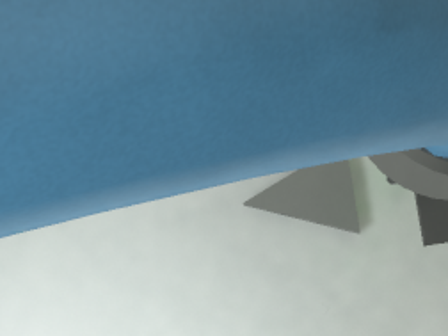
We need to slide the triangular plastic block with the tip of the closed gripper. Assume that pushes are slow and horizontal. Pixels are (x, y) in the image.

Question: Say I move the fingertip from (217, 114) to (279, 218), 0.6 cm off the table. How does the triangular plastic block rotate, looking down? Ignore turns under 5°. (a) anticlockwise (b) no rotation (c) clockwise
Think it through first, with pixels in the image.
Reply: In the image, it goes mostly down.
The center of mass is at (316, 193).
The push's line passes left of the center of mass.
Pushing down, left of the center of mass, turns it counterclockwise.
Answer: a
